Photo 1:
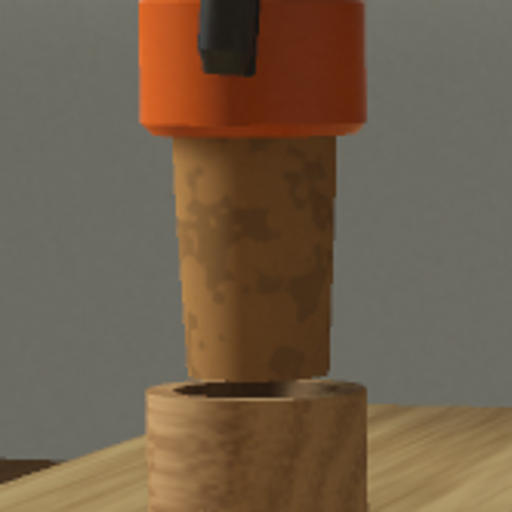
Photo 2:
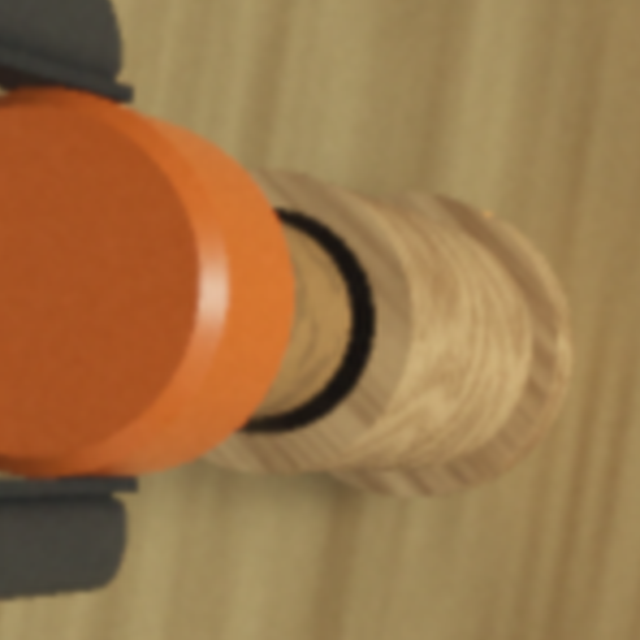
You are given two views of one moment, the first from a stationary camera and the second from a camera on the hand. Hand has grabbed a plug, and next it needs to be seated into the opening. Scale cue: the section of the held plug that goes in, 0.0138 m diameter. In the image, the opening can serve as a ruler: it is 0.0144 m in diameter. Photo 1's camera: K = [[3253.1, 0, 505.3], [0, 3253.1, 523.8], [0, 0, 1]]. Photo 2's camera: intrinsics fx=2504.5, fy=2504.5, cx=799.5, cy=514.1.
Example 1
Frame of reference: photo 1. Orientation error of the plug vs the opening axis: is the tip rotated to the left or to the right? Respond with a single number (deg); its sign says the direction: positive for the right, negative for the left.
0
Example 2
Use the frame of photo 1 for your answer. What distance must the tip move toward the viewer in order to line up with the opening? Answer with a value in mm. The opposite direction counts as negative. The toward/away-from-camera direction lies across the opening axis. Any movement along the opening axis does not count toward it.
-0.1
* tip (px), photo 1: (258, 374)
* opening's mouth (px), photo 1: (256, 389)
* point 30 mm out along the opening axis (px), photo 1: (249, 39)
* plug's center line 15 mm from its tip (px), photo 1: (255, 200)
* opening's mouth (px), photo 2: (265, 321)
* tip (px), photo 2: (254, 318)
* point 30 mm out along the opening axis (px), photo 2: (70, 288)
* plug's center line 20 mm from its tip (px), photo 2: (131, 298)
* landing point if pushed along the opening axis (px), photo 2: (261, 319)
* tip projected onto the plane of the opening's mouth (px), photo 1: (258, 389)
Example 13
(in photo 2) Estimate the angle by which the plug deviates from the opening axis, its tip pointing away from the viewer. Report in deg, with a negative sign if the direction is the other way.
0
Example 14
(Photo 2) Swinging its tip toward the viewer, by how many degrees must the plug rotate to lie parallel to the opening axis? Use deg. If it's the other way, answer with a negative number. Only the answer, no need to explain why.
0
